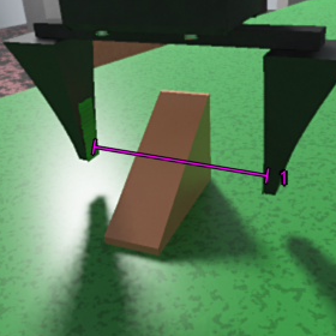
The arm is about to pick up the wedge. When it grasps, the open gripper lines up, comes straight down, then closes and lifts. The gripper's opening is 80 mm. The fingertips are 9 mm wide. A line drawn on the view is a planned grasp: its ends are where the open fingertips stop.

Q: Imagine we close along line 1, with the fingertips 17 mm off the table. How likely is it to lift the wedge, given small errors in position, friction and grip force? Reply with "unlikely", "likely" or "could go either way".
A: likely
